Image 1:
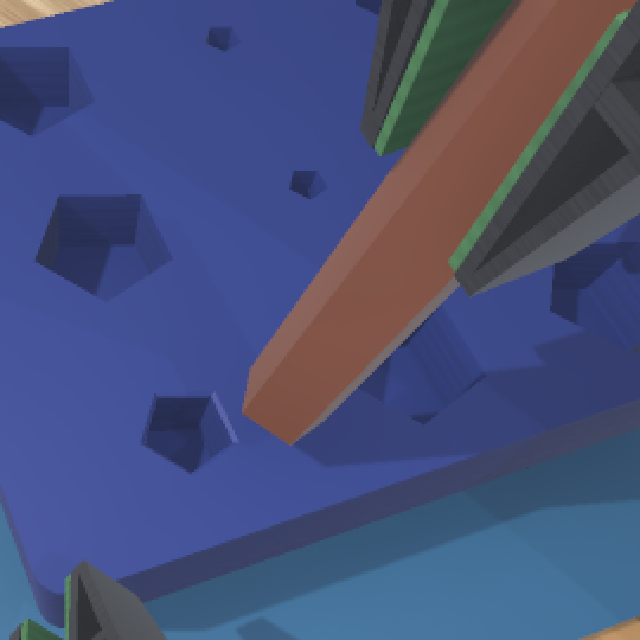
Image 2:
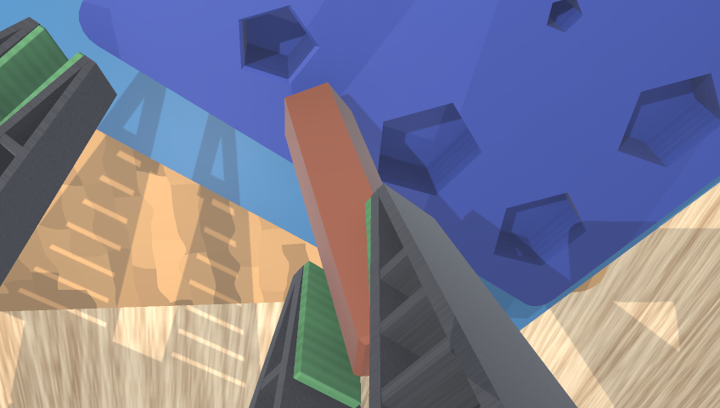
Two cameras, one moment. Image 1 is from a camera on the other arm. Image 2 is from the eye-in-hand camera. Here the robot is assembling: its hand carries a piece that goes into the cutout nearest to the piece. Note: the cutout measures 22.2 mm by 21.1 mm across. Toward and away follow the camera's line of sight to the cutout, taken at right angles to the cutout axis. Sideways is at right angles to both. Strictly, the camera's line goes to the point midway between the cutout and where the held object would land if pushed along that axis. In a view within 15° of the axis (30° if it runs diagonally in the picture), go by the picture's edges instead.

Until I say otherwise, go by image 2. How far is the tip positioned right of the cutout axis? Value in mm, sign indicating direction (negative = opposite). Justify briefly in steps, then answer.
Tip at (314, 111), cutout at (276, 46)
Gap along the axis ≈ 10.1 mm
Pushed straight in, it lands at (312, 95)
Its miss has a component of 33.7 px right
Scale that way ≈ 3.32 px/mm
Offset = 33.7 / 3.32 = 10.2 mm
=> 10.2
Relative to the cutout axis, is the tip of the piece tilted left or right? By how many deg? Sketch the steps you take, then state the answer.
Tip at (314, 111)
50 mm back along its center line: (356, 231)
If it were straight, that would be at (324, 216)
The difference has a component of 32.3 px right
At about 4.21 px/mm, that's 32.3 / 4.21 = 7.7 mm
Its tail end leans asin(7.7 / 50) = 9° that way, so its tip points left
=> Left, 9°
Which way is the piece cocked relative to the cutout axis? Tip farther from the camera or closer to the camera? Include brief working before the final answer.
Tip at (314, 111)
50 mm back along its center line: (356, 231)
If it were straight, that would be at (324, 216)
The difference has a component of 18.5 px farther from the camera
At about 3.24 px/mm, that's 18.5 / 3.24 = 5.7 mm
Its tail end leans asin(5.7 / 50) = 7° that way, so its tip points closer to the camera
=> Closer
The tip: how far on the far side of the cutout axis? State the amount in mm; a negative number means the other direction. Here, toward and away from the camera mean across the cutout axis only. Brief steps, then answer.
Image 2: tip at (314, 111), cutout at (276, 46)
Image 1: tip at (279, 406), cutout at (188, 428)
Let g be the gap along the axis, d the offset away from image 2's camera, and s the offset to the right in image 2
s ≈ 10.2 mm
In image 2 it looks 18.5 mm out along the axis: 0.39 g + 0.92 d - 0.07 s = 18.5
In image 1 it looks 11.6 mm out along the axis: 0.51 g - 0.14 d + 0.85 s = 11.6
Solving: g = 10.3 mm, d = 16.5 mm
=> 16.5
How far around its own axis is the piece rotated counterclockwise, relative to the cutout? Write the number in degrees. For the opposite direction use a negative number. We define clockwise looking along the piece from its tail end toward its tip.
1
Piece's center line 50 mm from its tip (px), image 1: (433, 225)
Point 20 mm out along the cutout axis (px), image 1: (205, 382)
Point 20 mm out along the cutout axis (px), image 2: (276, 76)
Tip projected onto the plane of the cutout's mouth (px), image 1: (266, 428)
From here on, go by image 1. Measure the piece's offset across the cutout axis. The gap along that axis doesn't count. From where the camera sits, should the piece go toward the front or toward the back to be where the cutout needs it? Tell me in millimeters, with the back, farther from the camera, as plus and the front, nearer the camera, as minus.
-9.2 mm
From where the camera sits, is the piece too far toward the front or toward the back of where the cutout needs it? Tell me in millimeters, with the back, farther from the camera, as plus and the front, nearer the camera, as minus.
+9.2 mm
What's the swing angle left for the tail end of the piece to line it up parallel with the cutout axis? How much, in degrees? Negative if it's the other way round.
7
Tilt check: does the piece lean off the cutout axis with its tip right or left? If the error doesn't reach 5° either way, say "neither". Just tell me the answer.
Left
